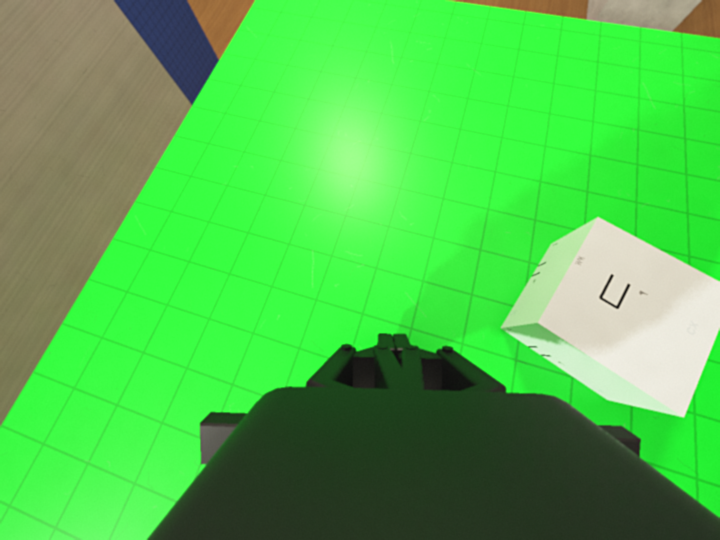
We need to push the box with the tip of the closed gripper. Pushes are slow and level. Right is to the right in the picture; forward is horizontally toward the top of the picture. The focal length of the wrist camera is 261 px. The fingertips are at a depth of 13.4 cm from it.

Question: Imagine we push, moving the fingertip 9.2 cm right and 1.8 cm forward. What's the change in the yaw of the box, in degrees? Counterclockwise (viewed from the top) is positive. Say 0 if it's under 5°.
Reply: 0
